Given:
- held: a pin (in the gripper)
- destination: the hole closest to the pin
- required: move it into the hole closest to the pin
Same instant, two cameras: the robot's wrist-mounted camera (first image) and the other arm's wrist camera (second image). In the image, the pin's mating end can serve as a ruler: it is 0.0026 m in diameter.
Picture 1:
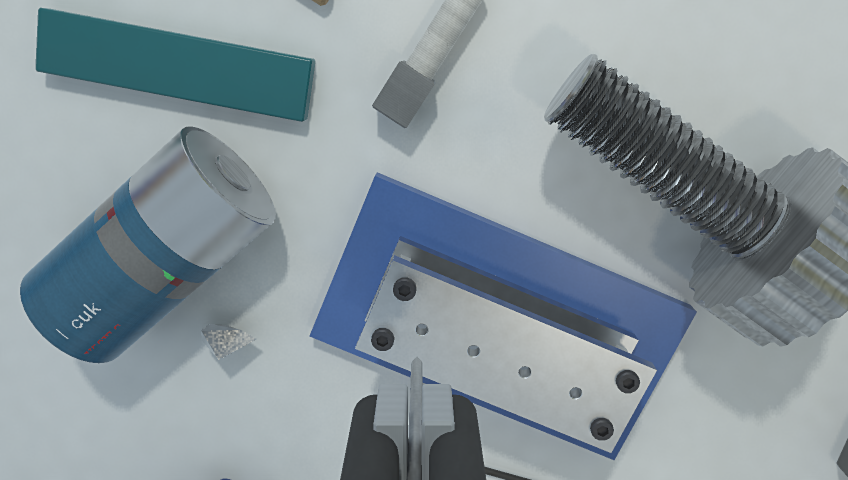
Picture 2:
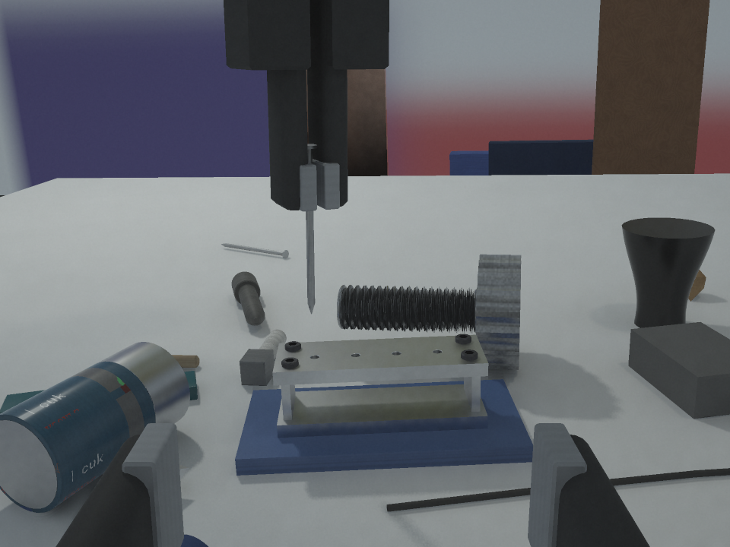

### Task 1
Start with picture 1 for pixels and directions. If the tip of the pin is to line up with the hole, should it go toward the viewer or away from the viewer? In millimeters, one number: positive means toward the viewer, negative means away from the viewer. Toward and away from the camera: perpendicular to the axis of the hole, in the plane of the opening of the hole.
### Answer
0.4
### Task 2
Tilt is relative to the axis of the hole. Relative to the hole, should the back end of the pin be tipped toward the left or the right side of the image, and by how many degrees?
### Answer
Toward the left side, 3 degrees
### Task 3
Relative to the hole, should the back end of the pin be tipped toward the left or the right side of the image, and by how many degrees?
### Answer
Toward the left side, 3 degrees
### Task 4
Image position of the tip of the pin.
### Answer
(417, 357)
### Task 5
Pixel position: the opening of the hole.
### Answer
(421, 329)
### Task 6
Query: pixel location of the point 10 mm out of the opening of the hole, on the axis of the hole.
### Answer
(419, 345)
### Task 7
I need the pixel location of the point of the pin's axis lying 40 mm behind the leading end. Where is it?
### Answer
(415, 447)
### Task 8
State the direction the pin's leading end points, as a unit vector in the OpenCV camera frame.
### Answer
[0.00, -0.25, 0.97]
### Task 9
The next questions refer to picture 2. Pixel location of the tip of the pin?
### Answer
(311, 313)
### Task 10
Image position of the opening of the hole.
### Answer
(314, 356)
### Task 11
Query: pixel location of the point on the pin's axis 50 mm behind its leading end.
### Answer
(308, 167)
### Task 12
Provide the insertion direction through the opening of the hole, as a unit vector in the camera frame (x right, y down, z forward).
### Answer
[0.04, 0.95, 0.30]
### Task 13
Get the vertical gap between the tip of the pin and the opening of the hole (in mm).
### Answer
16.1 mm
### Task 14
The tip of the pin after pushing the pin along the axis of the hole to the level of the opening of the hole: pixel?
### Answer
(314, 357)
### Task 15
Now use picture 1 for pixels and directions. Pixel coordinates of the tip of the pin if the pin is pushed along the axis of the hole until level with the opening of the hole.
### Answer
(420, 331)
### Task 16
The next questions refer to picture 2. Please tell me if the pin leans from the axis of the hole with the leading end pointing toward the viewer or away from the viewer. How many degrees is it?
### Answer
Toward, 1 degree
